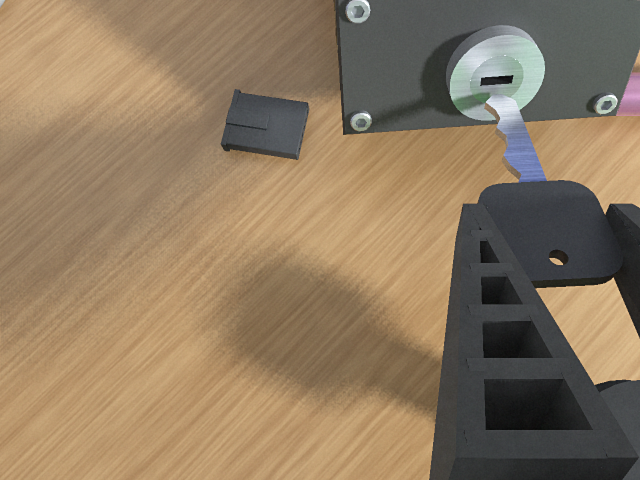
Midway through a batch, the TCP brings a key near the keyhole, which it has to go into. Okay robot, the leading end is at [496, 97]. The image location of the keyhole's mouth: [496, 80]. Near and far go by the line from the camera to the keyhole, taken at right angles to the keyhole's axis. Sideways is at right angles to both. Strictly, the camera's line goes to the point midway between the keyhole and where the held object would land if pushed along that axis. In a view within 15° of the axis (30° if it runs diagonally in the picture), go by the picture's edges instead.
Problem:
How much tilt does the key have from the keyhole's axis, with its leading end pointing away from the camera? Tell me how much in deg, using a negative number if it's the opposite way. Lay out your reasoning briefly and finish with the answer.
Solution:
If it were straight, the key would be seen about 35° from end-on
It's seen about 43° from end-on
Its back end leans 43 - 35 = 8° away from the camera, so its leading end points towards the camera
Final answer: -8
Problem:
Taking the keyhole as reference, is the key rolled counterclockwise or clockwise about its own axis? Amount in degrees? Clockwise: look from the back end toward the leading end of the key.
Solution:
2 deg clockwise
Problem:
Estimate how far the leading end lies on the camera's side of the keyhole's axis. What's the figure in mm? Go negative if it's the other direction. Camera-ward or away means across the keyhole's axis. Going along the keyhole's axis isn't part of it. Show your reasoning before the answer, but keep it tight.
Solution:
Leading end at [496, 97], keyhole at [496, 80]
Gap along the axis ≈ 2.2 mm
Pushed straight in, it lands at [494, 93]
Its miss has a component of 10.5 px away from the camera
Scale that way ≈ 3.05 px/mm
Offset = 10.5 / 3.05 = 3.4 mm
Final answer: -3.4
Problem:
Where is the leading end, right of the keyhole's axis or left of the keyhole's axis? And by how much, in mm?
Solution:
1.8 mm left
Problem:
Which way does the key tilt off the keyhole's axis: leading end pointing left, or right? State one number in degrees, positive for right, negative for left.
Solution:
+3
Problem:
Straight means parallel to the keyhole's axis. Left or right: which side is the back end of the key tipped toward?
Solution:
Left
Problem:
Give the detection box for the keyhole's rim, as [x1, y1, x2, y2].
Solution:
[480, 75, 513, 85]
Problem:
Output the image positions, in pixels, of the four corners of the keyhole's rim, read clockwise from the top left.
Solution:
[481, 77], [513, 75], [511, 83], [480, 85]
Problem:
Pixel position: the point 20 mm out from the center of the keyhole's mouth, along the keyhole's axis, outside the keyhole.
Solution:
[516, 120]
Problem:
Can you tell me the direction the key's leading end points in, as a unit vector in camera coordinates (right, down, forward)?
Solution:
[-0.04, -0.80, 0.60]
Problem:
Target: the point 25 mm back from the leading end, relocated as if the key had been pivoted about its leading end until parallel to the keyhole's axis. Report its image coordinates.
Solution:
[521, 151]
